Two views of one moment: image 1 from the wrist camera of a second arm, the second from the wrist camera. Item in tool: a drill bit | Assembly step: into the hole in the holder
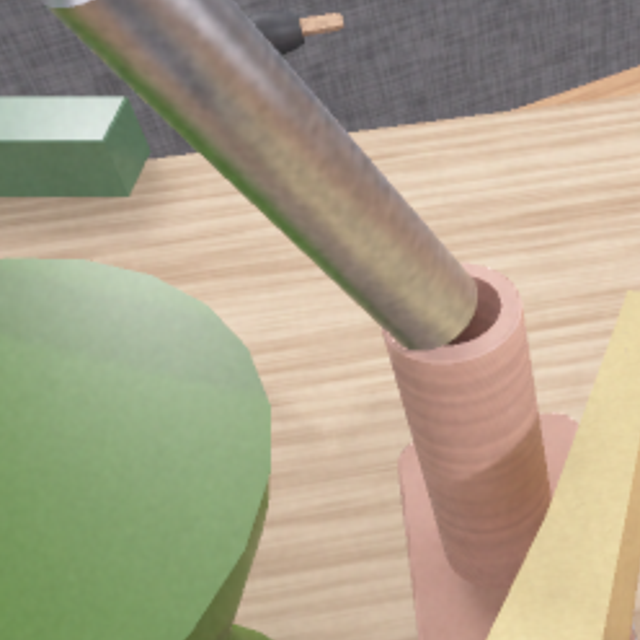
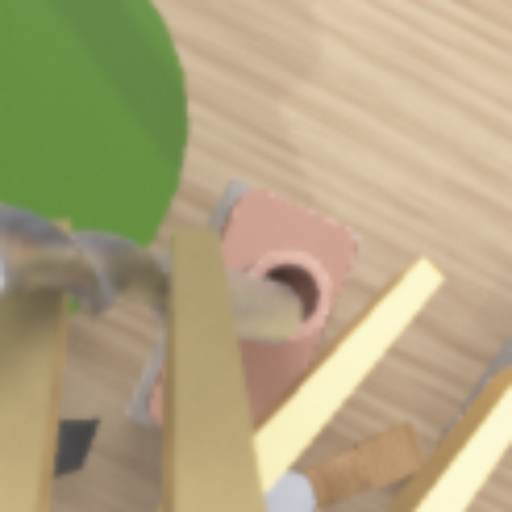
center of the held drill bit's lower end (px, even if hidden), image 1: (438, 313)
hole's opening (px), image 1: (451, 309)
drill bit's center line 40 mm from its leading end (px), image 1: (202, 64)
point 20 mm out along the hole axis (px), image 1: (421, 171)
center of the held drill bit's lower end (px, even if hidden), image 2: (275, 313)
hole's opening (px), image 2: (288, 294)
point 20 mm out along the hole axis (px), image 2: (303, 291)
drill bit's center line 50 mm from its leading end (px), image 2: (187, 295)
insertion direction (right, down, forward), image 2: [0.06, -0.01, 1.00]
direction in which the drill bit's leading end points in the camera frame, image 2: [0.42, 0.03, 0.91]
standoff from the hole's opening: 4 mm
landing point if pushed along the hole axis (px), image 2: (272, 313)
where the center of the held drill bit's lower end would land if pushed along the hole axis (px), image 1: (443, 337)
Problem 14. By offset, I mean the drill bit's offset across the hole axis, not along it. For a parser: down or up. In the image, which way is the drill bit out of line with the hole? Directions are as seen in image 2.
down
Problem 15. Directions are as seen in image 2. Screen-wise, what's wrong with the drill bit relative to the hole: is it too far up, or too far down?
It's too far down on the screen.
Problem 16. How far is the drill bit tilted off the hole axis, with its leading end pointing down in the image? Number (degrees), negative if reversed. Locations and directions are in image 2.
2
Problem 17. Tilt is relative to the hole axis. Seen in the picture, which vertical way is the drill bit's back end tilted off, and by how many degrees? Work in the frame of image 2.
Up, 2°
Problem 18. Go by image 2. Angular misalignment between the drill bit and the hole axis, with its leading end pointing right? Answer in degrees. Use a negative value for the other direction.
22
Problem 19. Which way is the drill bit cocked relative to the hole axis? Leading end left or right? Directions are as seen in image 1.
right
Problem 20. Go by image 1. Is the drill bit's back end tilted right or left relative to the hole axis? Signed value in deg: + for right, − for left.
-21
